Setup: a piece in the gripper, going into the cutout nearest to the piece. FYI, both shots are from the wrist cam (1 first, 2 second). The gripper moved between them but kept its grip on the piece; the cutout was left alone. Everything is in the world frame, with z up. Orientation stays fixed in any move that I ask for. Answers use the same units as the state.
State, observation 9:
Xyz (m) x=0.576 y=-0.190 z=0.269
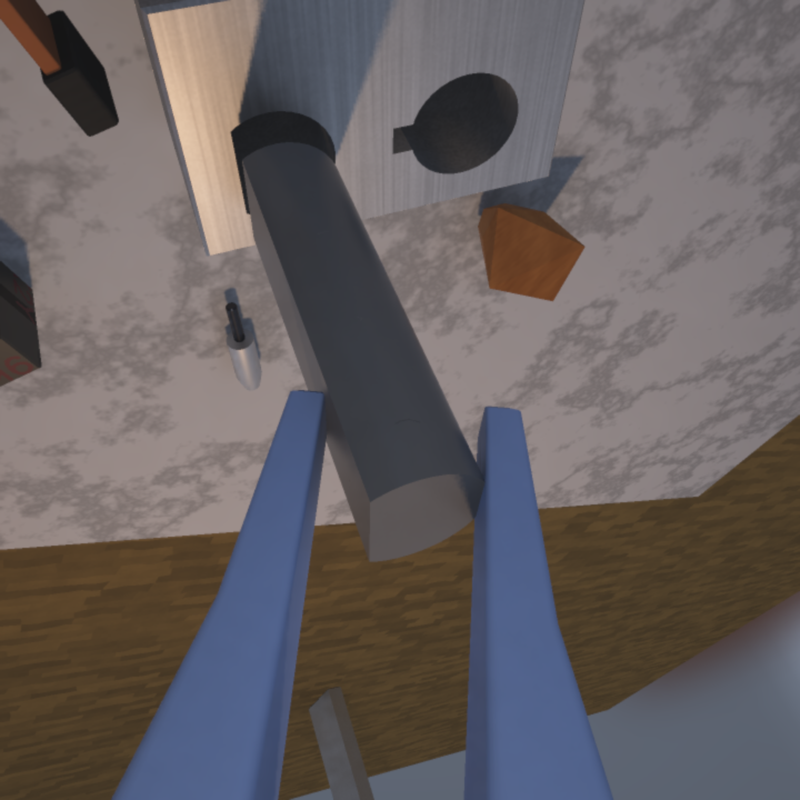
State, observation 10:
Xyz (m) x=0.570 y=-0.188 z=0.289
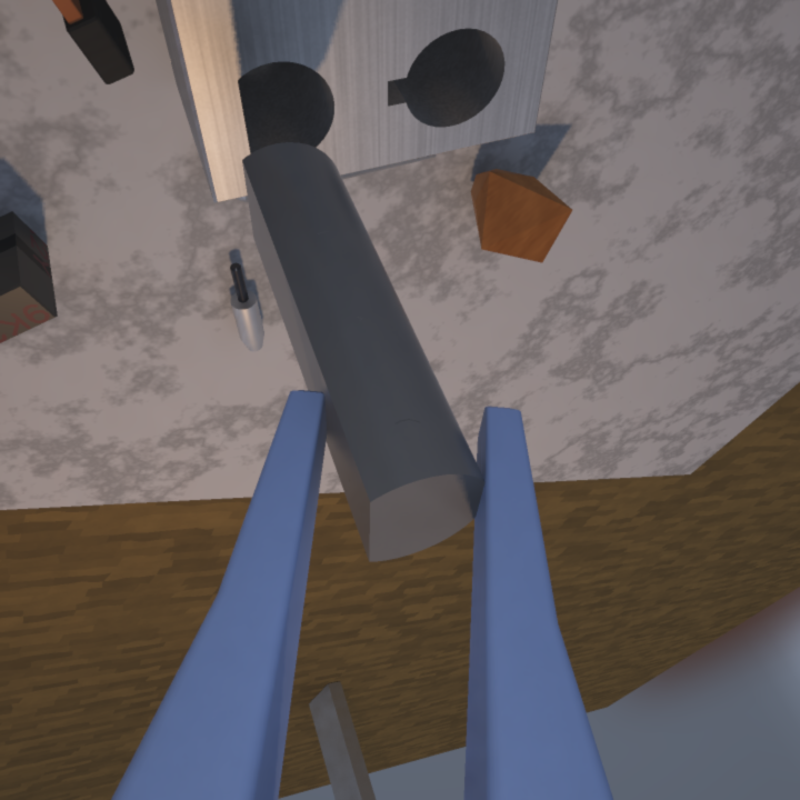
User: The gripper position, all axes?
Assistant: x=0.570 y=-0.188 z=0.289

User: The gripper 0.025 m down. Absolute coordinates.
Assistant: x=0.570 y=-0.188 z=0.264

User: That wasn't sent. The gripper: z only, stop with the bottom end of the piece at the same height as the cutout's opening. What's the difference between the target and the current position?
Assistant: x=0.000 y=0.000 z=-0.027
